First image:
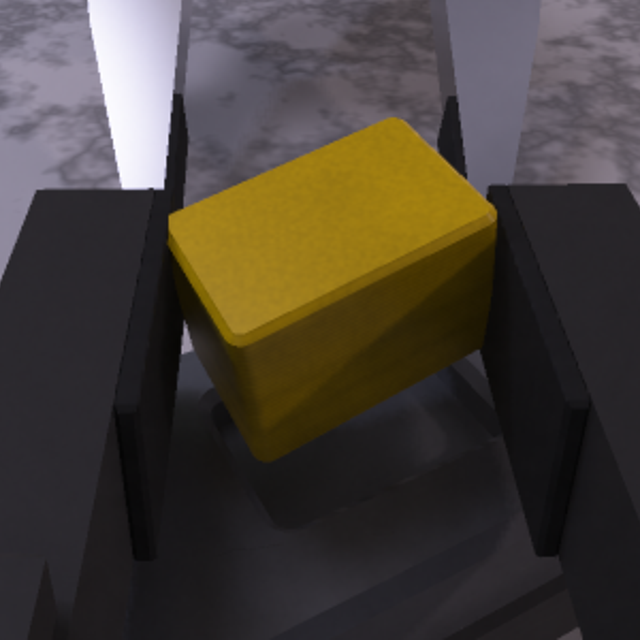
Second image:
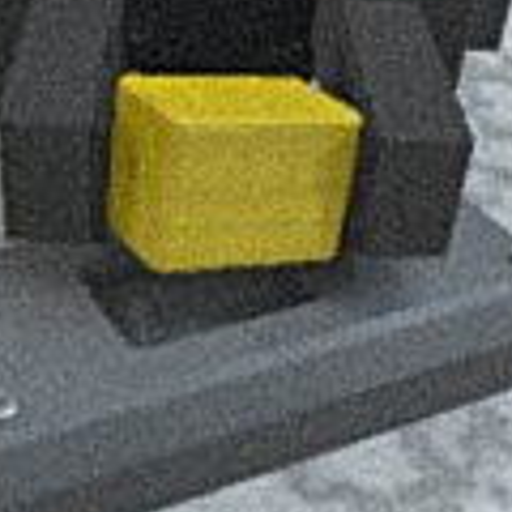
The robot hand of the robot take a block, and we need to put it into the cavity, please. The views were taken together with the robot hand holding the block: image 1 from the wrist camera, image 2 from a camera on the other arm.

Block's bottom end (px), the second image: (217,239)
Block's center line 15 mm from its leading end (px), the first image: (329,262)
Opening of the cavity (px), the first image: (356,410)
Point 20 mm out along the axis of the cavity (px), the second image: (206,174)
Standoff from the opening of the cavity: 0.0096 m
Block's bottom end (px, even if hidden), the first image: (338,342)
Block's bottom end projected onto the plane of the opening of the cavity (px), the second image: (213,289)

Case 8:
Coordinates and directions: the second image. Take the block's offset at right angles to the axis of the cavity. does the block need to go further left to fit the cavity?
yes

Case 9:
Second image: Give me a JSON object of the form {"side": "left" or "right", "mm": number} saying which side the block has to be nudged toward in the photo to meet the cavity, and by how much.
{"side": "left", "mm": 2.5}

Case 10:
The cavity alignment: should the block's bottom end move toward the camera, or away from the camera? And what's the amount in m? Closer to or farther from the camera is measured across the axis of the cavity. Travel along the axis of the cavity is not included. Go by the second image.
0.0017 m away

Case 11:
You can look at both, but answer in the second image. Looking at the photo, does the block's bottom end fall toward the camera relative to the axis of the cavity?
Yes
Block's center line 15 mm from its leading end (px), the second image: (234,147)
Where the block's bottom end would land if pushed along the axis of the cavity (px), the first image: (337,399)

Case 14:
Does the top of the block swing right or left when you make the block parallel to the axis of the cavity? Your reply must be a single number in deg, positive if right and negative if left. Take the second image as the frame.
-5

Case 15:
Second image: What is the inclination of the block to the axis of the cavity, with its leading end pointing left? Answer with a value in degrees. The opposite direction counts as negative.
5
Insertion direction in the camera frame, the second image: [-0.04, 0.77, 0.63]
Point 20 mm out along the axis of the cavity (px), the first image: (362,285)

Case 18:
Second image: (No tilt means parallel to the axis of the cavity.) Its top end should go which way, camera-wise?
Toward the camera.
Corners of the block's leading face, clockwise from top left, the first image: (196,343), (400,243), (486,342), (264,462)

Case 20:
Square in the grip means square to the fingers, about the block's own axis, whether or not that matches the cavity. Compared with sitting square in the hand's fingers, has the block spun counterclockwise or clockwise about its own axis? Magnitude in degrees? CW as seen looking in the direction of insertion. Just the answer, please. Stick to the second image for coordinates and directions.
27° counterclockwise
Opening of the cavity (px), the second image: (198,282)
